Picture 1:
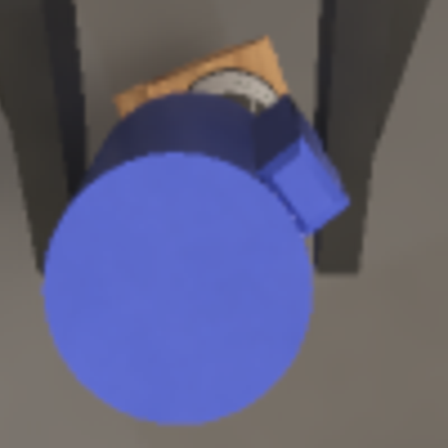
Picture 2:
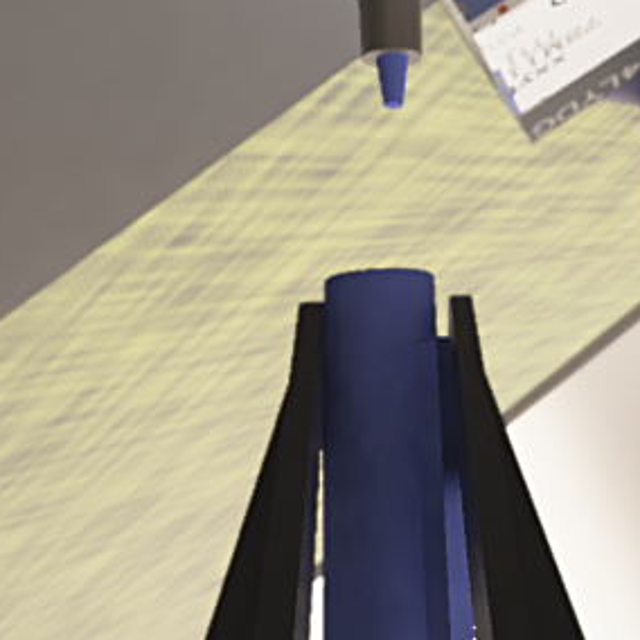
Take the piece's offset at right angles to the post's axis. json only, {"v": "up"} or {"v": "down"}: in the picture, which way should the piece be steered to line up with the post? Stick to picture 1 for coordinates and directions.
{"v": "down"}
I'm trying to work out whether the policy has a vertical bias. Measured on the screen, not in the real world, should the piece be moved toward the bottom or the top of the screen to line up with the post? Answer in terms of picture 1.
Bottom
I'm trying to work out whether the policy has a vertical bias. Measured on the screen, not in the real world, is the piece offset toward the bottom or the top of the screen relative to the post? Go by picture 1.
Top
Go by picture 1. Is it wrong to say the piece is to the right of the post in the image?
Yes
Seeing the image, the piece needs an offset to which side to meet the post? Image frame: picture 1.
The right
